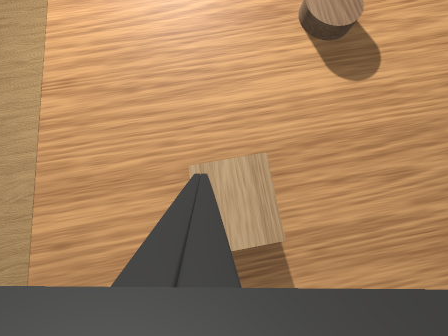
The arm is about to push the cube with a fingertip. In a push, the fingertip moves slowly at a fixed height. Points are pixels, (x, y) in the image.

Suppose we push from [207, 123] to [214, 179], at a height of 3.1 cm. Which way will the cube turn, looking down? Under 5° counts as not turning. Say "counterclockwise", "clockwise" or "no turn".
counterclockwise
